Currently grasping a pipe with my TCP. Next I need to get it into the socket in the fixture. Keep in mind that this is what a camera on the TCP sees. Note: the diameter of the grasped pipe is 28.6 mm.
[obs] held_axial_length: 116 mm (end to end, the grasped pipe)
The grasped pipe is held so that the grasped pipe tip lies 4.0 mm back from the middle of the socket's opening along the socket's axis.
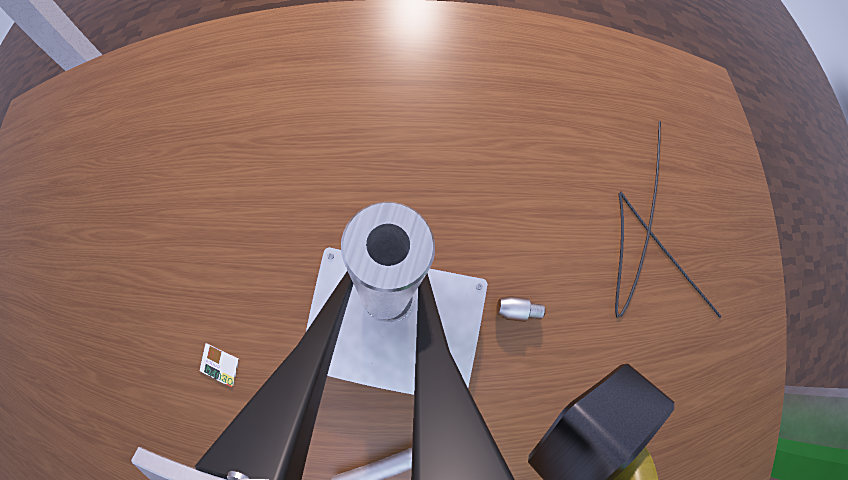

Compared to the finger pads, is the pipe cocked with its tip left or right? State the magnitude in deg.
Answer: 7 degrees left

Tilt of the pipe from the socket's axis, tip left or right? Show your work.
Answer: Tip at (384, 296)
50 mm back along its center line: (385, 282)
If it were straight, that would be at (378, 292)
The difference has a component of 6.9 px right
At about 2.06 px/mm, that's 6.9 / 2.06 = 3.3 mm
Its rear end leans asin(3.3 / 50) = 4° that way, so its tip points left
=> left

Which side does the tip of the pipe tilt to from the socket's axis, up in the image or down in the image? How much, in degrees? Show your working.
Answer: Tip at (384, 296)
50 mm back along its center line: (385, 282)
If it were straight, that would be at (378, 292)
The difference has a component of 9.4 px up in the image
At about 2.06 px/mm, that's 9.4 / 2.06 = 4.6 mm
Its rear end leans asin(4.6 / 50) = 5° that way, so its tip points down in the image
=> 5 degrees down

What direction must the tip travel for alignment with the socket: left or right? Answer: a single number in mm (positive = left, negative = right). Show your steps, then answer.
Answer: Tip at (384, 296), socket at (388, 296)
Gap along the axis ≈ 4.0 mm
Pushed straight in, it lands at (385, 297)
Its miss has a component of 3.2 px left
Scale that way ≈ 1.57 px/mm
Offset = 3.2 / 1.57 = 2.0 mm
=> -2.0

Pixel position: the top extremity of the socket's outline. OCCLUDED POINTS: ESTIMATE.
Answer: (388, 272)

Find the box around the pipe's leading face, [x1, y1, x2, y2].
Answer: [362, 274, 407, 319]

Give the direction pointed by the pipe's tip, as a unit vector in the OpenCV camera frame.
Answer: [-0.13, 0.32, 0.94]
